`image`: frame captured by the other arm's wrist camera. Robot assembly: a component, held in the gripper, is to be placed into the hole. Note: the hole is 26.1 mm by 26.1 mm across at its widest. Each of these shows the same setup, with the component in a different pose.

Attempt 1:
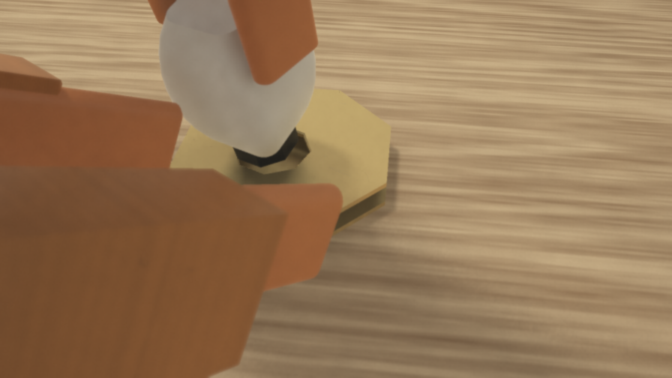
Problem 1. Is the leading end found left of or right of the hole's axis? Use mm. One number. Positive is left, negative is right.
2
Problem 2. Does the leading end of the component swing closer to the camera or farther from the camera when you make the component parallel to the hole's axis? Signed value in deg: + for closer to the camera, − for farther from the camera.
11
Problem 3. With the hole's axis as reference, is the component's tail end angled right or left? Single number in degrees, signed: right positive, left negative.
-8
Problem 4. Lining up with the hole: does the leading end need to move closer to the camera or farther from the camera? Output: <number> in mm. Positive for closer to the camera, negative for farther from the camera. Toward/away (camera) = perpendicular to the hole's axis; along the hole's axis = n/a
0
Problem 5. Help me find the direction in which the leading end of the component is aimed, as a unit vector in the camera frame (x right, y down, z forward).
[0.11, 0.56, 0.82]
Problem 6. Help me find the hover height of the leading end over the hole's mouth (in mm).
3 mm

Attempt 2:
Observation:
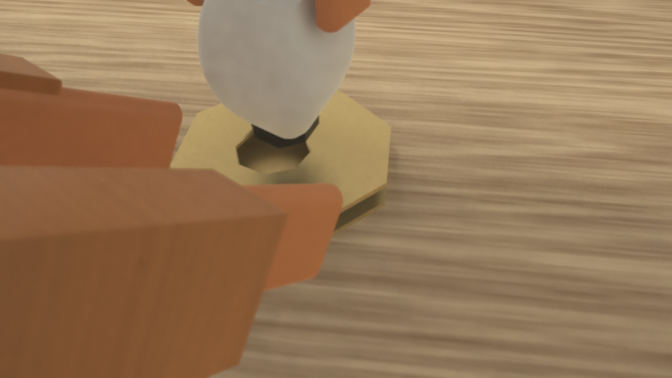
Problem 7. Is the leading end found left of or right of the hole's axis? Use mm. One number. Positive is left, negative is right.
-5
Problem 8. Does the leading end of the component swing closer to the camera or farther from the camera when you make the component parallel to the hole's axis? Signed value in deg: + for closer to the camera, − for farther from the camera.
14
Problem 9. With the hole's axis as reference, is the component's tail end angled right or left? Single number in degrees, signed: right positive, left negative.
1
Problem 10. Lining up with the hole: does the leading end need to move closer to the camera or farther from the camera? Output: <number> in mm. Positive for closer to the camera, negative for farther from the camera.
-2
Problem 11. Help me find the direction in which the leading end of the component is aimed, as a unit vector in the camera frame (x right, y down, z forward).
[-0.04, 0.53, 0.85]
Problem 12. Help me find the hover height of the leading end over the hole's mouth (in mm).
13 mm

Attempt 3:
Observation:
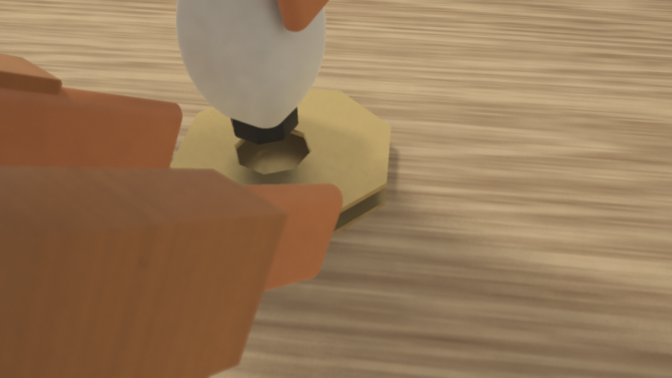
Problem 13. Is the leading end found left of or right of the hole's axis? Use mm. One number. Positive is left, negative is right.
2
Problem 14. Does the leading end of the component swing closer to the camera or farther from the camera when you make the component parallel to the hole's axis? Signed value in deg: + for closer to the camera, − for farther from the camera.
0
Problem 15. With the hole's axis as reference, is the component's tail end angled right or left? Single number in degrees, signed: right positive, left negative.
0
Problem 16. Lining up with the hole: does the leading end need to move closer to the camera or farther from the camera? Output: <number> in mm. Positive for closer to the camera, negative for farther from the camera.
3
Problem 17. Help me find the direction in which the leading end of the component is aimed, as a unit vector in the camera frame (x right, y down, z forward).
[0.01, 0.72, 0.69]
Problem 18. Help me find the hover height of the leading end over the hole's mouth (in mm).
9 mm

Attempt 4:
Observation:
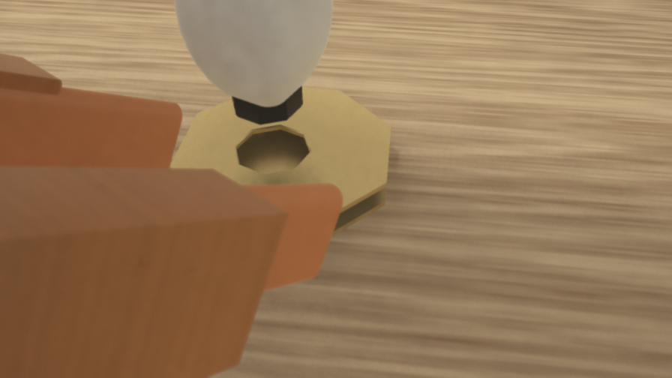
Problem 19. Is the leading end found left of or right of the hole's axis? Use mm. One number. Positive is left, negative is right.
0
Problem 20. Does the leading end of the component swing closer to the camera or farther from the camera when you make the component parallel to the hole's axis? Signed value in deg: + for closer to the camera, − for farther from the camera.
0
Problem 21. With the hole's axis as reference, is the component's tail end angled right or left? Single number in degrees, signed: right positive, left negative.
0
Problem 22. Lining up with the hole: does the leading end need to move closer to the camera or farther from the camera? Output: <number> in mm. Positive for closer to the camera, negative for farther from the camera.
0
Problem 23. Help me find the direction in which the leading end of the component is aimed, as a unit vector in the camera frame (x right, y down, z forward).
[0.01, 0.72, 0.69]
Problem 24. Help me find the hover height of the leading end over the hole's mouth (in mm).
20 mm

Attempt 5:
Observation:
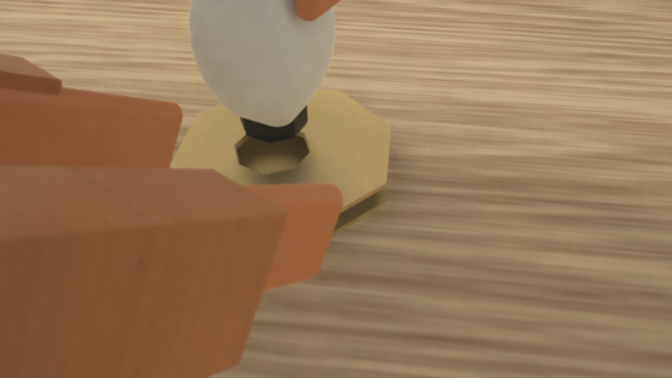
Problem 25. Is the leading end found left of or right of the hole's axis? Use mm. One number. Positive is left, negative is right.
-2
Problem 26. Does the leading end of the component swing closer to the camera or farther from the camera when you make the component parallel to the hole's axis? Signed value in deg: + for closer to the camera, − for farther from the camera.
0
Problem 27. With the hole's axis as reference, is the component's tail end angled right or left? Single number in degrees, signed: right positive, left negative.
0
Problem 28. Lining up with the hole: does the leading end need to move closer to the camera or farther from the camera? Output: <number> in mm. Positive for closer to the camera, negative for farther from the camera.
5
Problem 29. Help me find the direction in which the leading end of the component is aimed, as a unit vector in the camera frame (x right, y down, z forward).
[0.01, 0.72, 0.69]
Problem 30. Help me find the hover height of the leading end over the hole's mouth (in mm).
8 mm

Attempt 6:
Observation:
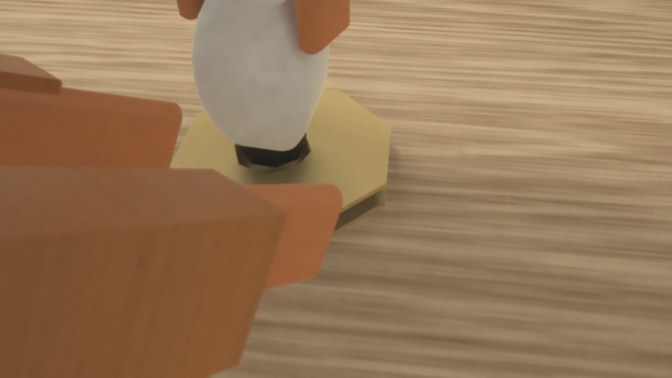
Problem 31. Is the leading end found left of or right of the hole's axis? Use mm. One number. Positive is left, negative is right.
0
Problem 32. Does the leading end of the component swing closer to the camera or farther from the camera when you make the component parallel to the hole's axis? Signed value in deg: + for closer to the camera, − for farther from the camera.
0
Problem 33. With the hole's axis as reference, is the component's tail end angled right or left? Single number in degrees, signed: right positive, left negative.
0
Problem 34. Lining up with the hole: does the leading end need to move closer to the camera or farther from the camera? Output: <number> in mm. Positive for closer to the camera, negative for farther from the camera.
0
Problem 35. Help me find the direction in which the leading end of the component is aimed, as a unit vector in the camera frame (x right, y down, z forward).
[0.01, 0.72, 0.69]
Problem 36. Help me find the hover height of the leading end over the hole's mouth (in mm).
0 mm

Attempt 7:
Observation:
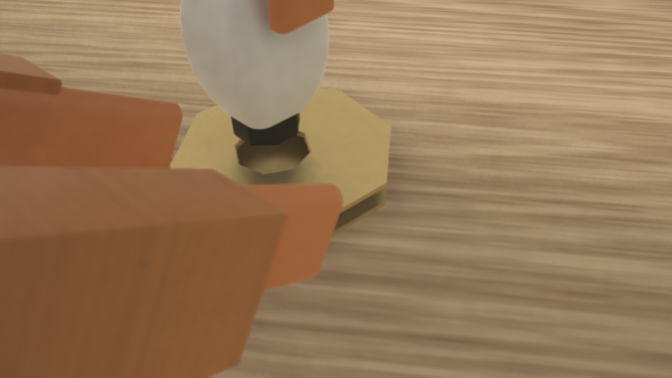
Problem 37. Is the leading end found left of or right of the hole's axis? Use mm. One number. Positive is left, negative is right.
1
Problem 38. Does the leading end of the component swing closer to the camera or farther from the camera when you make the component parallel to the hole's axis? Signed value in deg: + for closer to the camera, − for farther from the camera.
-5
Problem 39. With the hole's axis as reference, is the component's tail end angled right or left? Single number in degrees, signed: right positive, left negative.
-1
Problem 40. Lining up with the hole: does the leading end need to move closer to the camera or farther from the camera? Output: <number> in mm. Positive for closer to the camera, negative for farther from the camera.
3
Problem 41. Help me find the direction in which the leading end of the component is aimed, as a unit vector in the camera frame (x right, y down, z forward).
[0.03, 0.78, 0.62]
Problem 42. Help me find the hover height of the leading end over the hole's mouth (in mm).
7 mm

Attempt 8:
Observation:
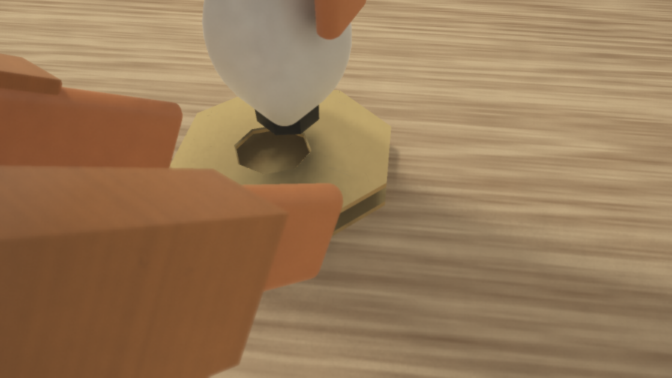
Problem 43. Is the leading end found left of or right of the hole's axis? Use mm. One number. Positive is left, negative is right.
-7
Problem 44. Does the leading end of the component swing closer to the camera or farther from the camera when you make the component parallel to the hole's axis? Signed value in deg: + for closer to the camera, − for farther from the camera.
11
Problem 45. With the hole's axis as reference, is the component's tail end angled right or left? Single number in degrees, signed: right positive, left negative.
-2
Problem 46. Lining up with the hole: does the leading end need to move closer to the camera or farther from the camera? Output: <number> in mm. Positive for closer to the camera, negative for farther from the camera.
11
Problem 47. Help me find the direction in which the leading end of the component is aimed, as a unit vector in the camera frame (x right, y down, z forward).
[0.02, 0.57, 0.82]
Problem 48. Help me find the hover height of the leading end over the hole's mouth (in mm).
8 mm
